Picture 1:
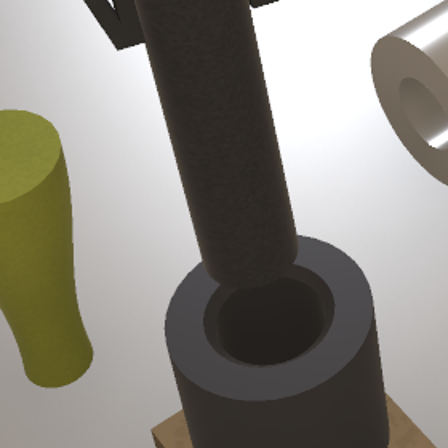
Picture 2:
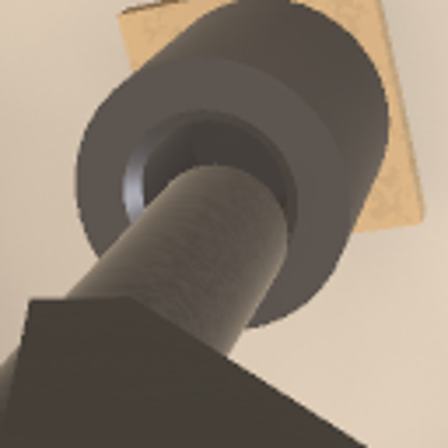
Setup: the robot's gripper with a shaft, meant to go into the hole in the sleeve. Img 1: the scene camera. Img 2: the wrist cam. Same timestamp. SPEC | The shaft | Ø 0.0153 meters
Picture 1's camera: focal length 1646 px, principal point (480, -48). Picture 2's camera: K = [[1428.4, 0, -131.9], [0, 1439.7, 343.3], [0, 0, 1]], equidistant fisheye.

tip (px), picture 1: (250, 250)
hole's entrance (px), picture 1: (269, 313)
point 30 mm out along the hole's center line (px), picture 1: (244, 185)
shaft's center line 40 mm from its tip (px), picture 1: (207, 67)
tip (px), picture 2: (219, 233)
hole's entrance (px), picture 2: (209, 198)
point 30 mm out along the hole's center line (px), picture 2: (134, 297)
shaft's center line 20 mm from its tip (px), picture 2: (170, 299)
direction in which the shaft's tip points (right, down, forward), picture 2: [0.45, -0.39, 0.80]
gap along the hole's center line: 11 mm
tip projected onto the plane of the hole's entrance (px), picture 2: (242, 199)
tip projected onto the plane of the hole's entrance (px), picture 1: (259, 296)
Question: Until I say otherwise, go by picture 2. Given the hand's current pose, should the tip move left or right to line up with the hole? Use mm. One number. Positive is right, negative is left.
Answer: -4
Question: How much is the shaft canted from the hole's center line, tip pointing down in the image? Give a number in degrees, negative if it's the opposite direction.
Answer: 1.5
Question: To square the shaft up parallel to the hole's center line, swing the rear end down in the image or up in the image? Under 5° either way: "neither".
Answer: neither
